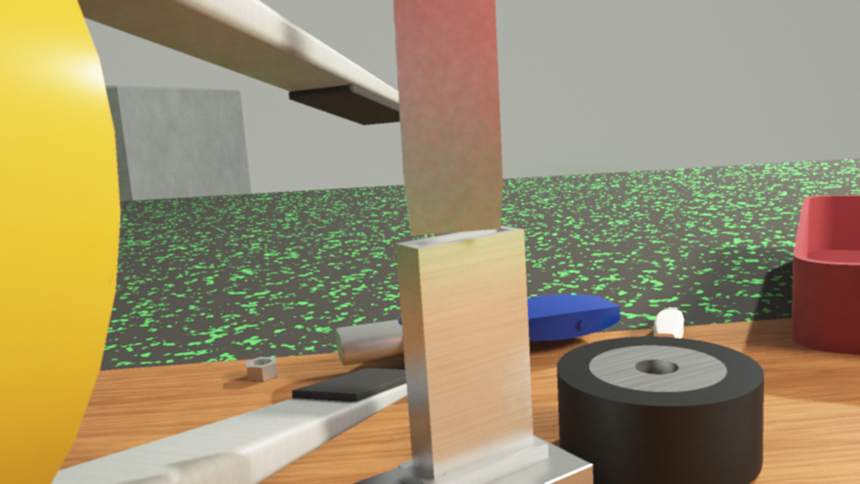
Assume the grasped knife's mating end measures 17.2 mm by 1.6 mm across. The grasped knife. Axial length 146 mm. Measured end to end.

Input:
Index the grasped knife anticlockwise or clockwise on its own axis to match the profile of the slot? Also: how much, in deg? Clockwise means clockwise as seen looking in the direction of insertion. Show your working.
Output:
Across its tip, its midline runs from (411, 235) to (500, 228)
Matched to the slot, that would run from (418, 237) to (491, 226)
So it's rolled about 25° clockwise
Answer: Anticlockwise, 25°
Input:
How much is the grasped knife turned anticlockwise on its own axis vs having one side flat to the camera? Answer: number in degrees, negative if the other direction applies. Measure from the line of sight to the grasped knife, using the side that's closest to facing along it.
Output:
9
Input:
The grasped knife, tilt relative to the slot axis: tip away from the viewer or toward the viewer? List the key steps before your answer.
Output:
If it were straight, the grasped knife would be seen about 80° from end-on
It's seen about 82° from end-on
Its back end leans 82 - 80 = 2° away from the viewer, so its tip points toward the viewer
Answer: Toward
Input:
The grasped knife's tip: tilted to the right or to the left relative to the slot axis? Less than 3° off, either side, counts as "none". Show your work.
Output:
Tip at (456, 232)
30 mm back along its center line: (447, 57)
If it were straight, that would be at (445, 56)
The difference has a component of 1.5 px to the right
At about 5.92 px/mm, that's 1.5 / 5.92 = 0.3 mm
Its back end leans asin(0.3 / 30) = 1° that way, so its tip points to the left
Answer: none
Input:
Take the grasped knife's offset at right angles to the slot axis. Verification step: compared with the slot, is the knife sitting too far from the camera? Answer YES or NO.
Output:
NO
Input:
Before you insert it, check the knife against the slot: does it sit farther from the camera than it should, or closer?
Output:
Closer
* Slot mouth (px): (461, 236)
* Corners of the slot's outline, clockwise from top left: (415, 243), (496, 228), (504, 229), (423, 244)
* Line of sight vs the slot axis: 80°
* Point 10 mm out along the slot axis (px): (457, 182)
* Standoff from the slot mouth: 1.8 mm
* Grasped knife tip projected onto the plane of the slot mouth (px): (456, 242)
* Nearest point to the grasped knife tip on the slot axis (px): (460, 226)
